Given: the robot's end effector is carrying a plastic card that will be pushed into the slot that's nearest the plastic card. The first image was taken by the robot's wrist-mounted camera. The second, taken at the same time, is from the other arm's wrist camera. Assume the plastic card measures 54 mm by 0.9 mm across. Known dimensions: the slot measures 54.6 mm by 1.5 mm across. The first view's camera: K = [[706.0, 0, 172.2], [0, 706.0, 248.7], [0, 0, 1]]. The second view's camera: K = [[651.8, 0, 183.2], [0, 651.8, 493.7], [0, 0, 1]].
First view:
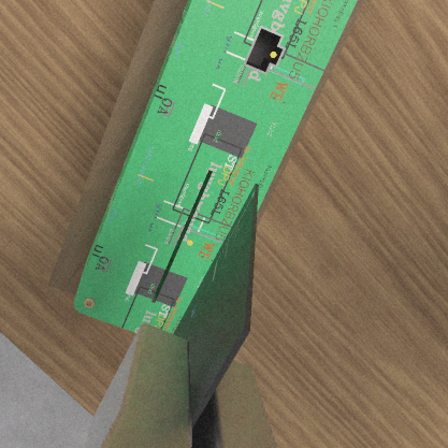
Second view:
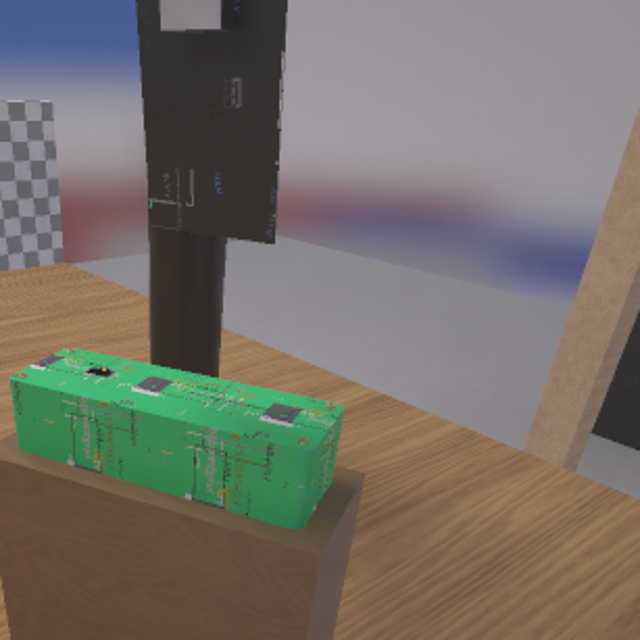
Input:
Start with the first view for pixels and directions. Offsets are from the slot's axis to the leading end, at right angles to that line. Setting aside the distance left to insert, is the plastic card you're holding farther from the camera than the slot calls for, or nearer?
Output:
Nearer

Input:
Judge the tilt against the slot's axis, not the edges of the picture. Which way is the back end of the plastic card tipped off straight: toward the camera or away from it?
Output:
The back end is tipped toward the camera.

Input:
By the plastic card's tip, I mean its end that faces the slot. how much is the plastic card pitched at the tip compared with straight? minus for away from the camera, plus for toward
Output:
-3°

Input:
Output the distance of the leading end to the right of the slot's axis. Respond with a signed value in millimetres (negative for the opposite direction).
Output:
+8

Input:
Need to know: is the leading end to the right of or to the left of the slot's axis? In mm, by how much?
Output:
right, 8 mm

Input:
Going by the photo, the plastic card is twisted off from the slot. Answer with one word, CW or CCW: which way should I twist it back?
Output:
CCW

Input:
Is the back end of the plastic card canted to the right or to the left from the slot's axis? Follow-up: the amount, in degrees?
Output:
left, 7°
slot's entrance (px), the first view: (180, 239)
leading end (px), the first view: (208, 272)
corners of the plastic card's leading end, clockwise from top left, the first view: (252, 187), (256, 189), (168, 349), (165, 348)
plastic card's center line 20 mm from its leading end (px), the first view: (201, 302)
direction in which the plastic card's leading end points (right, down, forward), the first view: [0.13, -0.32, 0.94]
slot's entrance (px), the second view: (238, 403)
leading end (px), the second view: (210, 234)
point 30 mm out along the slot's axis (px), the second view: (243, 334)
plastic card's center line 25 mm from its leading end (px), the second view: (209, 163)
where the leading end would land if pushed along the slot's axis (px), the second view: (203, 395)
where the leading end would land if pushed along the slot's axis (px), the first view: (199, 197)

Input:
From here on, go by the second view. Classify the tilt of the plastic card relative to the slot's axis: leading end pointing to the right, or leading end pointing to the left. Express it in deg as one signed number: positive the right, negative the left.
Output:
+3

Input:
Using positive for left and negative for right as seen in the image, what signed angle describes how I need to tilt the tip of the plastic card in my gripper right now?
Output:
3°
